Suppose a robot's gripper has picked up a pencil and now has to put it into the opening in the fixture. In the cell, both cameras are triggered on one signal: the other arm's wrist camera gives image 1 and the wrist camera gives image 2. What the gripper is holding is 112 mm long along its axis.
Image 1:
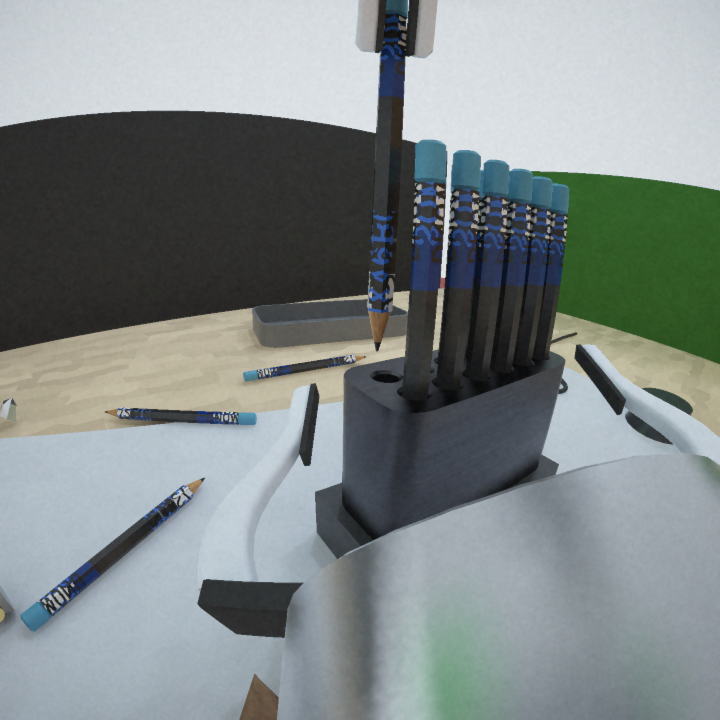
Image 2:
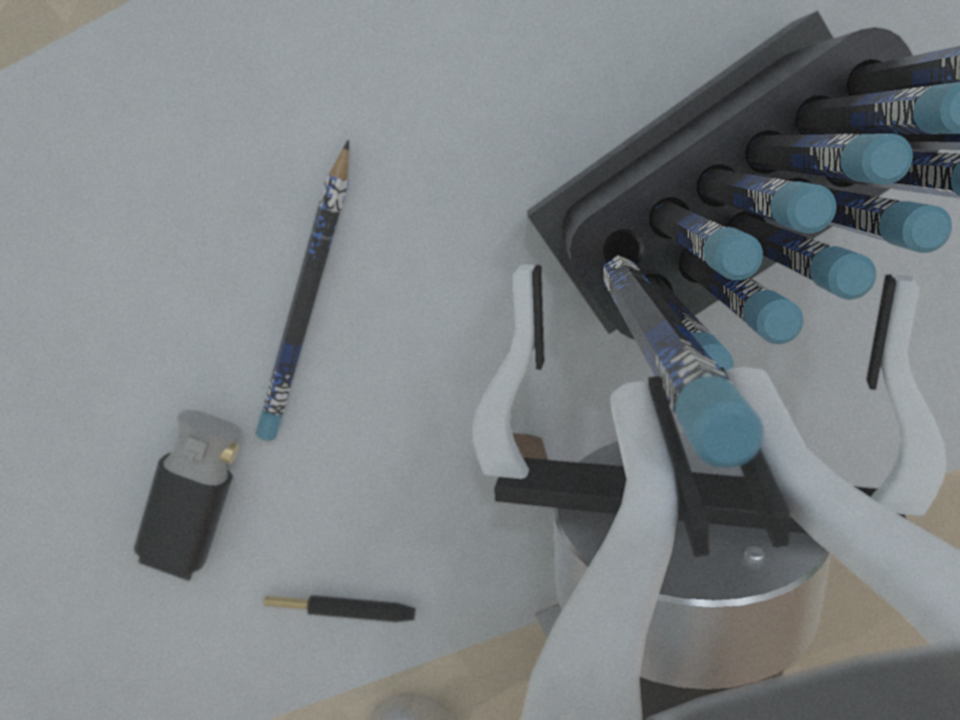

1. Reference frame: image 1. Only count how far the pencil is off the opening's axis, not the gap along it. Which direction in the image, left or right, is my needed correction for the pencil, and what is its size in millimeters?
Right, 3 mm
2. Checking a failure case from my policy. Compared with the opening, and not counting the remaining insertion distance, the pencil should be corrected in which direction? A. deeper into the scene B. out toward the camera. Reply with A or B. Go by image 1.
A
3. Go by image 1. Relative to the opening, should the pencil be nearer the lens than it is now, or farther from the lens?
Farther
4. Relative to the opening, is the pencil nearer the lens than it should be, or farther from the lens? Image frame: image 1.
Nearer
